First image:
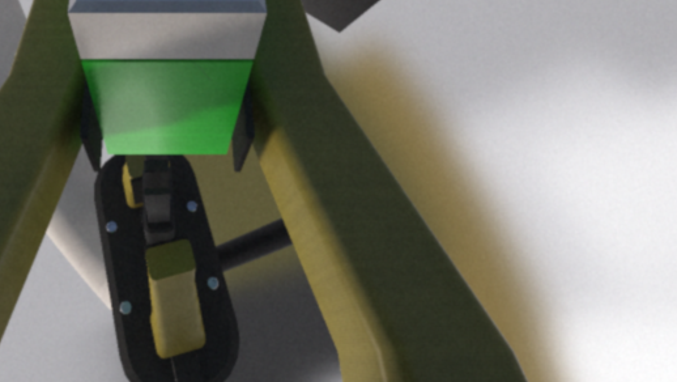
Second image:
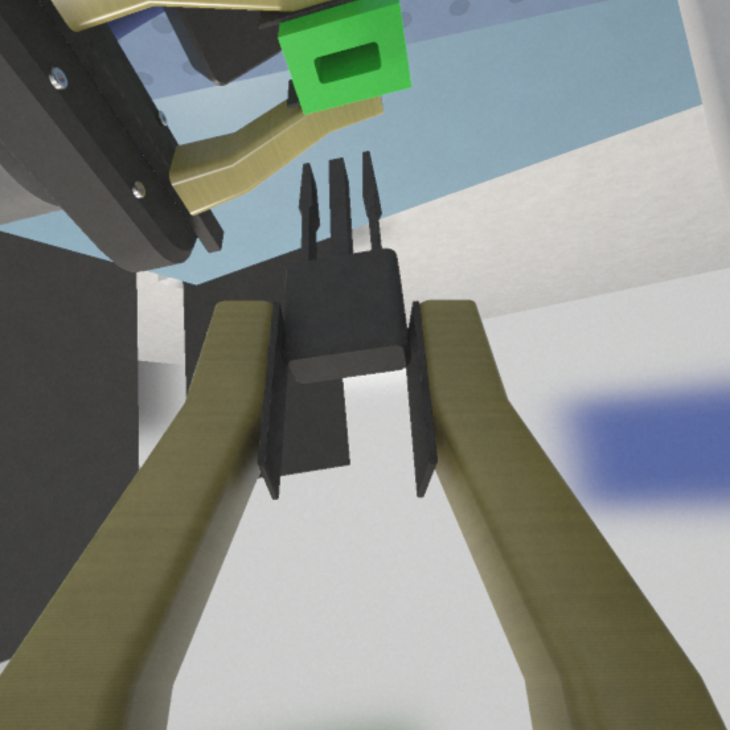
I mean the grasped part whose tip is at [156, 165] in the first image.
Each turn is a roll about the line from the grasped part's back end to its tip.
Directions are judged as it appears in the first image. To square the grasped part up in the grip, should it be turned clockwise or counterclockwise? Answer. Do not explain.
counterclockwise
